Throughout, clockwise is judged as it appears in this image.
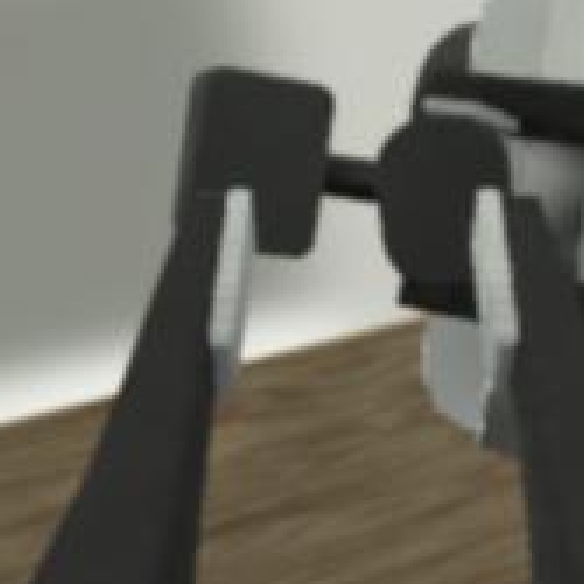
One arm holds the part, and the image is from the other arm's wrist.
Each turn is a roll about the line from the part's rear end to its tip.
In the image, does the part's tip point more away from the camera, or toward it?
toward
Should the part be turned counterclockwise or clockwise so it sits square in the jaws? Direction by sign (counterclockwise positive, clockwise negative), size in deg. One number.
-15.0
